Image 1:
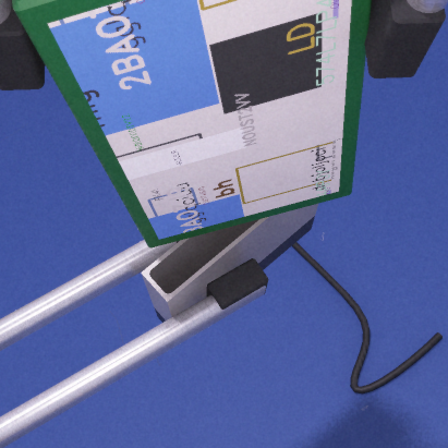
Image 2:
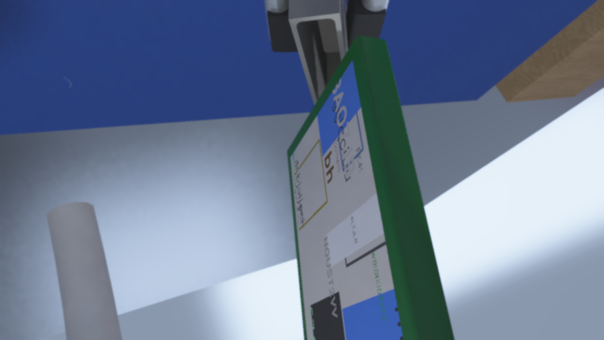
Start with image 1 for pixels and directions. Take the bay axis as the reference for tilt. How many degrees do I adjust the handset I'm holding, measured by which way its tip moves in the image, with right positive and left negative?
-6.6°
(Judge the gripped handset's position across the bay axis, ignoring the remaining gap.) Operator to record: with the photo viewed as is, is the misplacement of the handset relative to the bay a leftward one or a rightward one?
Rightward
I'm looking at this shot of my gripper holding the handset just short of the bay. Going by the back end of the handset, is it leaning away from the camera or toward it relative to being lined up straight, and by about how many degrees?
Away from the camera, 2.0°
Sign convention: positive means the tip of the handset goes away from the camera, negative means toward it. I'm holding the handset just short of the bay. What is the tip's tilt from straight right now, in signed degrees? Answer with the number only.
-2.0
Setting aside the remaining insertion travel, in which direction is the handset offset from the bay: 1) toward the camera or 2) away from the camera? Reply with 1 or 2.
2
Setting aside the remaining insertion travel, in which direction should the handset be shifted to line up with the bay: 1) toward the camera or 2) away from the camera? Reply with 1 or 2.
1
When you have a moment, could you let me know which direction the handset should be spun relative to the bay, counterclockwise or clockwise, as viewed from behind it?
Counterclockwise
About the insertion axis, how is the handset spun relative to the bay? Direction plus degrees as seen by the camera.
CW 28.5°
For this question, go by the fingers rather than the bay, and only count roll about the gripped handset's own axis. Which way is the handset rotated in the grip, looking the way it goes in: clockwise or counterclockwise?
counterclockwise
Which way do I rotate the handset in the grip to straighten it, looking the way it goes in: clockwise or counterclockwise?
clockwise
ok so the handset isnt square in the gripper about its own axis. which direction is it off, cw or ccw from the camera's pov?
ccw
